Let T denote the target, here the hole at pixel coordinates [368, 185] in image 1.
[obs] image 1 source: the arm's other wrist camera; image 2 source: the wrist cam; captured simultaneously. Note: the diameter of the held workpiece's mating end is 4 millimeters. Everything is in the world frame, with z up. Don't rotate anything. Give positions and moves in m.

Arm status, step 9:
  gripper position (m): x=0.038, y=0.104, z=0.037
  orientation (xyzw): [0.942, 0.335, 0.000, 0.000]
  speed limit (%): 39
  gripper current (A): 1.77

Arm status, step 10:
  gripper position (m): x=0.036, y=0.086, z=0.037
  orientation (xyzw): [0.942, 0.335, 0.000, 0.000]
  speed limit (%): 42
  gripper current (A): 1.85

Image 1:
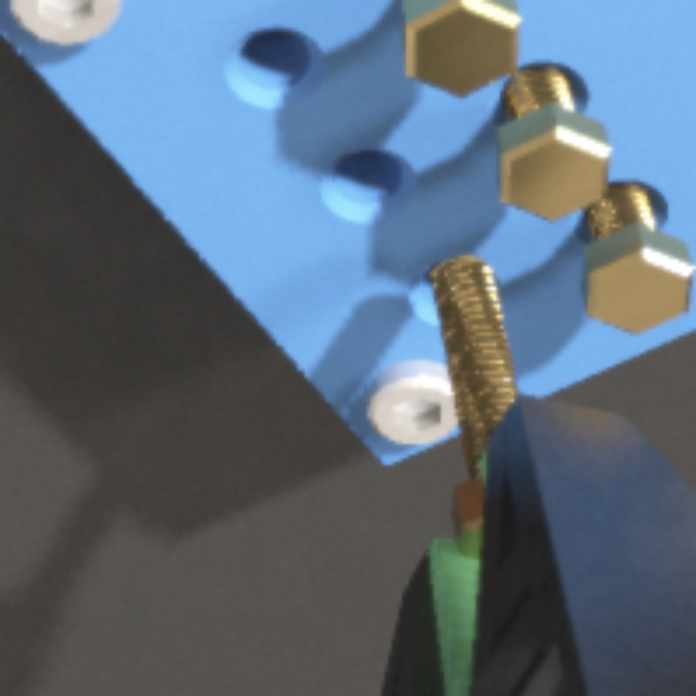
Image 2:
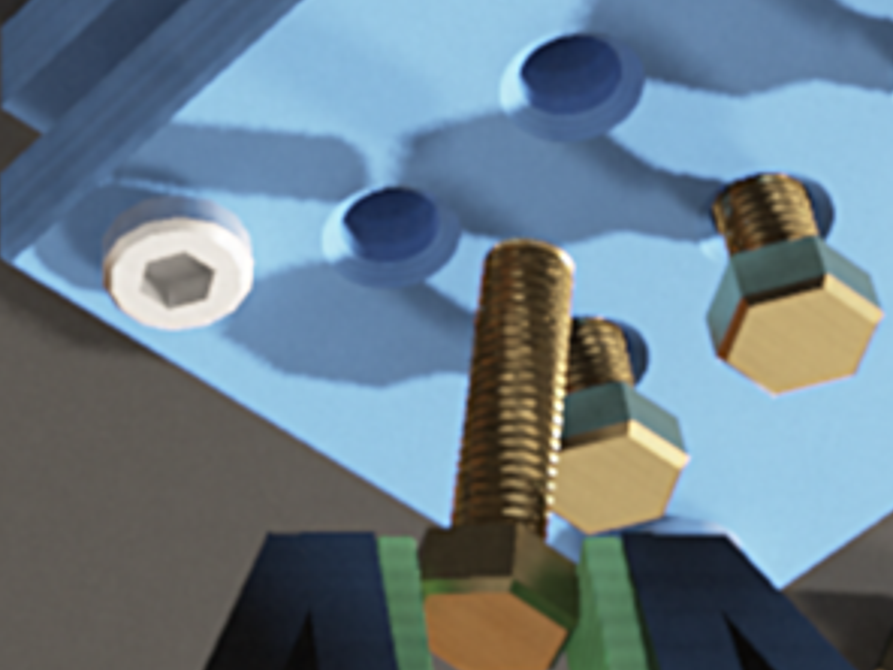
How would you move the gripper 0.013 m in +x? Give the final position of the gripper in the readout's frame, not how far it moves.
x=0.049, y=0.086, z=0.037
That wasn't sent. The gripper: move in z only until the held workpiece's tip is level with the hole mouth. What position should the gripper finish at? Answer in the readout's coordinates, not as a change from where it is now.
x=0.036, y=0.086, z=0.033
